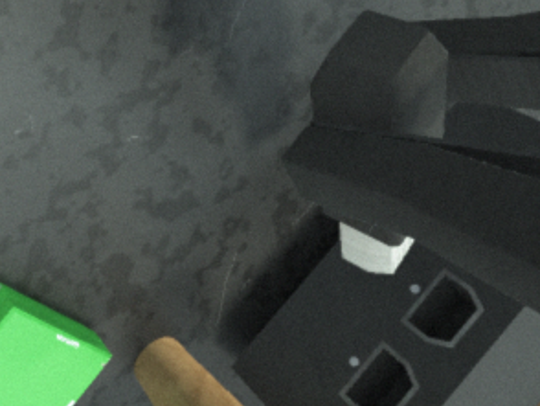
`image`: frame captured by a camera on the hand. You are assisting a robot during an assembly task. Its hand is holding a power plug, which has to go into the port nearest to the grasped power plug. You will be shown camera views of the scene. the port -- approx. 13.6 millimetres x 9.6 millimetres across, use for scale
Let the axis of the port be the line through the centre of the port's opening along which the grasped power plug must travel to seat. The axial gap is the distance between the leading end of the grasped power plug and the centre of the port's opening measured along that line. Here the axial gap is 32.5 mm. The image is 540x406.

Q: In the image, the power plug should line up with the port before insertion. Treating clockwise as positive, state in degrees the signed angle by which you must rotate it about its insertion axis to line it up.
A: +13.8°

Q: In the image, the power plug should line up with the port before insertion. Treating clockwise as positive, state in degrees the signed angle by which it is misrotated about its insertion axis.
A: -13.8°

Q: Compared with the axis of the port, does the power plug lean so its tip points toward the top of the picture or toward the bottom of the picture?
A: Down

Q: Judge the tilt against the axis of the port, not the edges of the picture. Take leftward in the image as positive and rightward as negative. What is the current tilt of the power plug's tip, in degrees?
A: 20.4°

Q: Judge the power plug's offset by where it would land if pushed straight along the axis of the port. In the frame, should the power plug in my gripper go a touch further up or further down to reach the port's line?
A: down

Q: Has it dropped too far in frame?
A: No

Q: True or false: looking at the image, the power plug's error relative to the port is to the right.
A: False

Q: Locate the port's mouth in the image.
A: (444, 311)

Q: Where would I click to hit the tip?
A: (380, 245)

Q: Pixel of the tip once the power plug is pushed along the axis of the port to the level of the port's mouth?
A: (432, 305)

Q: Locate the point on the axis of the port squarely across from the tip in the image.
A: (393, 250)
